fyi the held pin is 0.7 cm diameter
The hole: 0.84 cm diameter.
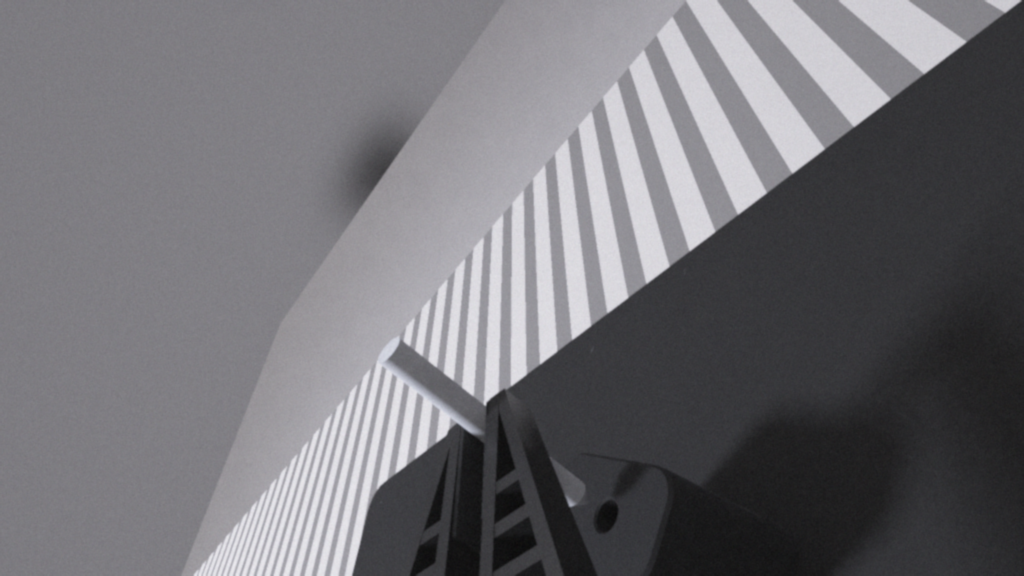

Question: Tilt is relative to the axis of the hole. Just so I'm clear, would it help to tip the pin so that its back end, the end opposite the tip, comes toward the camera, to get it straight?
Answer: No

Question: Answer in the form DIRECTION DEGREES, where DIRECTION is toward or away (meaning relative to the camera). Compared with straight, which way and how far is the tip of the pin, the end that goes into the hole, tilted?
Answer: away 4

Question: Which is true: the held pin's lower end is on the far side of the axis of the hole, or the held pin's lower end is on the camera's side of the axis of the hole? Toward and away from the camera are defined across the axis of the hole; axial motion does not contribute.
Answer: Far side

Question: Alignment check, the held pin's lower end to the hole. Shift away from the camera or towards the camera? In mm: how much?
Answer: Towards, 2 mm

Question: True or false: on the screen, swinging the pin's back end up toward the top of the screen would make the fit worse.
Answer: True

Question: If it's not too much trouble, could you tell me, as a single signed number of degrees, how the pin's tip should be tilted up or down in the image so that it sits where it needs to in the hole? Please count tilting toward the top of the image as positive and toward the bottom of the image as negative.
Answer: +11°

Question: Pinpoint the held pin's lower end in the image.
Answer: (585, 502)

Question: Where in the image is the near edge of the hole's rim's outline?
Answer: (615, 519)

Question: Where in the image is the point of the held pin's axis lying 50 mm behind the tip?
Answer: (442, 391)

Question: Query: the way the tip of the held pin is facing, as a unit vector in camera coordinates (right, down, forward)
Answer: [0.69, 0.62, 0.38]

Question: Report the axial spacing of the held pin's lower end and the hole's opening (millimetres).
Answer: 6 mm

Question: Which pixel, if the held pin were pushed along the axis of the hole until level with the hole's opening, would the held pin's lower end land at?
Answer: (602, 509)
